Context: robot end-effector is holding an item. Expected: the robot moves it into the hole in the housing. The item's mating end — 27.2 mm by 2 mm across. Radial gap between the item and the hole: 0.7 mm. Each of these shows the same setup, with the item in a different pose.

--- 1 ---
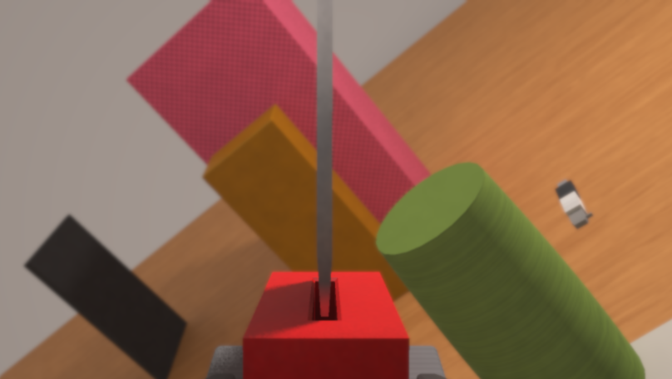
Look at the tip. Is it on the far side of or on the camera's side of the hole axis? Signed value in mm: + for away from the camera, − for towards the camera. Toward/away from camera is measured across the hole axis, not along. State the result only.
0.0
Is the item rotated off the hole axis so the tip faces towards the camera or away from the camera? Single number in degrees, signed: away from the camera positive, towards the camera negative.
0.0
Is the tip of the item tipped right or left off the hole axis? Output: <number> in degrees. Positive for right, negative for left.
0.0
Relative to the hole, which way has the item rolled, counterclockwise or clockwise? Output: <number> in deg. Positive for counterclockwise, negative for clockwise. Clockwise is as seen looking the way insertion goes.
0.0
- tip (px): [324, 294]
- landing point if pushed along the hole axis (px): [324, 295]

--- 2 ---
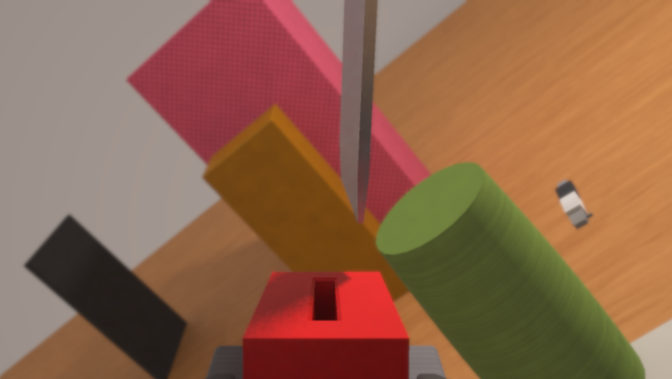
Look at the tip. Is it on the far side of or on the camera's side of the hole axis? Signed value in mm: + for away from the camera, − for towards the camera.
29.0
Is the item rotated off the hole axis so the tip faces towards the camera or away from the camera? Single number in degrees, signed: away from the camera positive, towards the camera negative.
14.6
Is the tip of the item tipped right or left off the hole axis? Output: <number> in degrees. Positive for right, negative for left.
-1.7
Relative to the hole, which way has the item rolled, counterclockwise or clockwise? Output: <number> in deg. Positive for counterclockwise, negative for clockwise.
5.4
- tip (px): [351, 198]
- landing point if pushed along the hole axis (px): [350, 263]

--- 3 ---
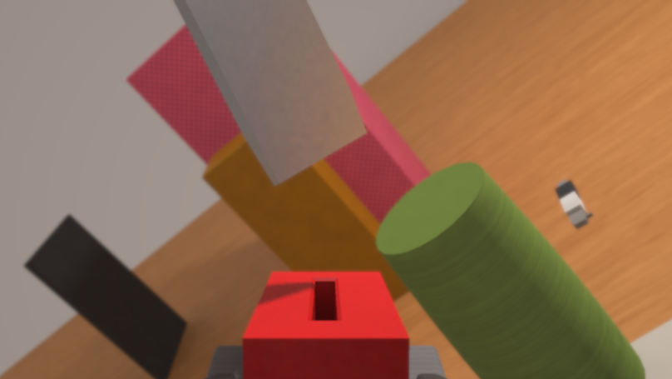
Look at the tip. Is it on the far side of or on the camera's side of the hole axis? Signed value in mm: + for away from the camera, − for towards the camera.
6.7
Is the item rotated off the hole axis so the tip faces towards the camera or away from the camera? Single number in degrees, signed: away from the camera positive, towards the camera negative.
2.4
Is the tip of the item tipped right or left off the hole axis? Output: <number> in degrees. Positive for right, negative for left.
26.7
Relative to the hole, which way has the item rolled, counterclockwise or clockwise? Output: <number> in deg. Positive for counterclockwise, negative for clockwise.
-36.5
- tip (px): [325, 156]
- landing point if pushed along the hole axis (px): [325, 286]
